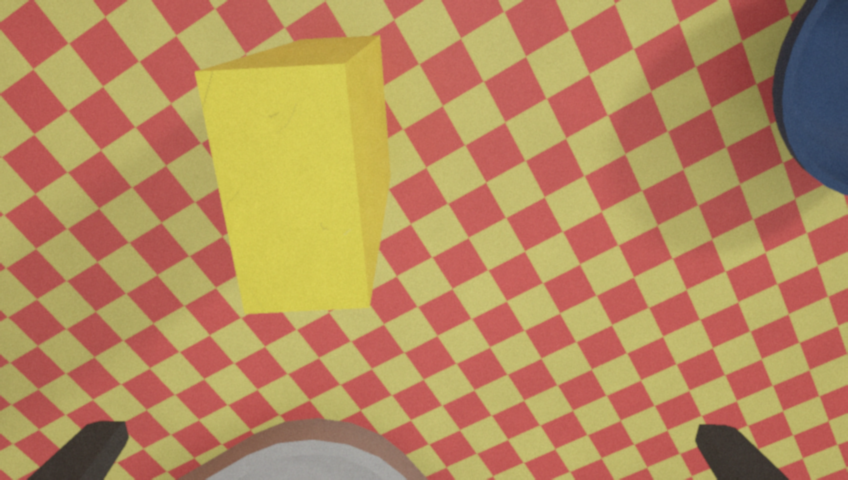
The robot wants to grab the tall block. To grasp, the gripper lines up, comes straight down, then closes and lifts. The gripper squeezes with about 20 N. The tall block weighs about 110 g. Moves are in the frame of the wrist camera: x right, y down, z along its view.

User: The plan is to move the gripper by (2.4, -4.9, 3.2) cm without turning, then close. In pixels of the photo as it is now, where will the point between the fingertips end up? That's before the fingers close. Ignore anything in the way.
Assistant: (520, 168)

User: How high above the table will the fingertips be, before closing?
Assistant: 7.0 cm

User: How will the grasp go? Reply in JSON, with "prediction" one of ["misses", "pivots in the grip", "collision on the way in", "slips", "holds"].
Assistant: {"prediction": "collision on the way in"}

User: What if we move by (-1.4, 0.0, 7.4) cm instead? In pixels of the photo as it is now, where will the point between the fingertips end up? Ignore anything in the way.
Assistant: (372, 347)

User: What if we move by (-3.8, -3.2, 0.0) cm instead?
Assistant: (192, 243)

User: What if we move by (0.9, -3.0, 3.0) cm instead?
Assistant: (455, 250)
